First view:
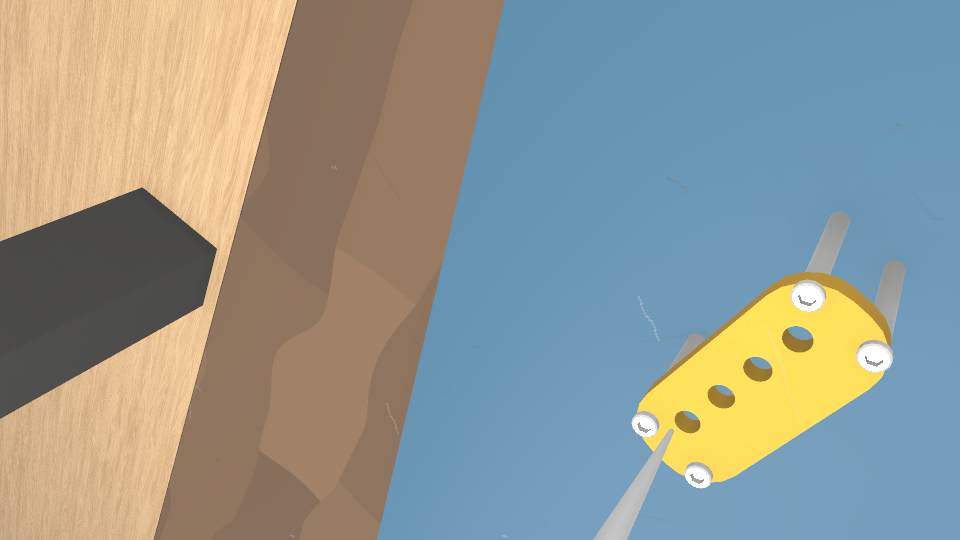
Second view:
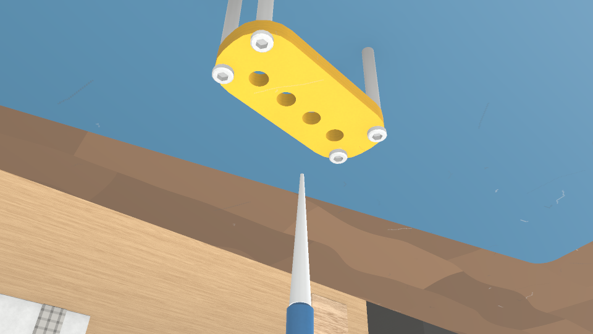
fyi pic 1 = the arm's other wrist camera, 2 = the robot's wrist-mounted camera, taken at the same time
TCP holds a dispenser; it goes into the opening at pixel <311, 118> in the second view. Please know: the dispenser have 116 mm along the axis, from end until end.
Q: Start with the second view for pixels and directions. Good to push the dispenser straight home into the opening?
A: Not yet. Shift the dispenser 3.1 mm right and 5.3 mm to the near side. Then guide it straight in.
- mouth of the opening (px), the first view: (721,396)
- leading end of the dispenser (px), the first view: (671,430)
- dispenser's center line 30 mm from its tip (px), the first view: (623,516)
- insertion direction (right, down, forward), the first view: [0.50, -0.40, 0.77]
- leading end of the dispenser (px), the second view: (302,174)
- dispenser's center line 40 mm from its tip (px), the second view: (300,287)
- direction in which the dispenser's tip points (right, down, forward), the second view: [0.02, -0.79, 0.62]
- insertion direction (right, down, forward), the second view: [0.02, -0.79, 0.62]
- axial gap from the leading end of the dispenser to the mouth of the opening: 20.9 mm
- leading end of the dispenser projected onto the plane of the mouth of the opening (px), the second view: (302,128)
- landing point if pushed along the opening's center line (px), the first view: (698,383)
